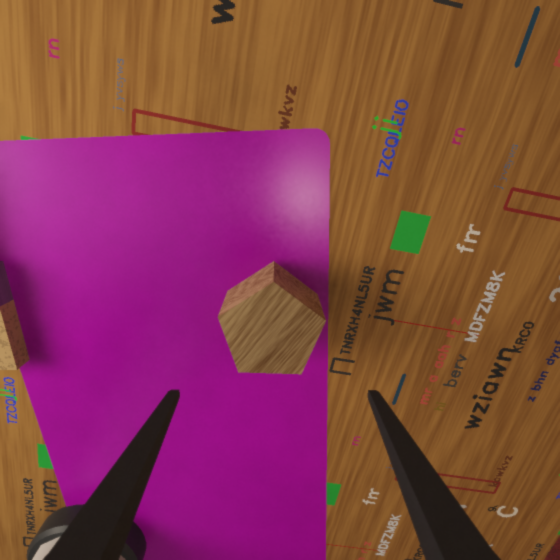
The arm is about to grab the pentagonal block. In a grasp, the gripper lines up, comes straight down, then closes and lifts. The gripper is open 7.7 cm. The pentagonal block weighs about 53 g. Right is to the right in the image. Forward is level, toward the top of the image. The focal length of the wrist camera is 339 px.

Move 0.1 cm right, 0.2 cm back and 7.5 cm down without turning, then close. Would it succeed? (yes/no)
yes

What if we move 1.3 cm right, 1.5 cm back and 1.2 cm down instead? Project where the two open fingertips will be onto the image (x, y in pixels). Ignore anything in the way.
(217, 403) and (385, 403)

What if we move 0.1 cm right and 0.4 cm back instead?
(183, 401) and (369, 401)

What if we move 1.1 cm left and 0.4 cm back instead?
(153, 401) and (340, 401)

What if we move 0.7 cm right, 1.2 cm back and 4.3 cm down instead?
(215, 360) and (357, 360)

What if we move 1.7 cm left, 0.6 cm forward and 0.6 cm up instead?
(128, 389) and (328, 389)

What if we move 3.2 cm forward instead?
(171, 320) and (374, 321)

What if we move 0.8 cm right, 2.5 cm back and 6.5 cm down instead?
(225, 359) and (350, 359)
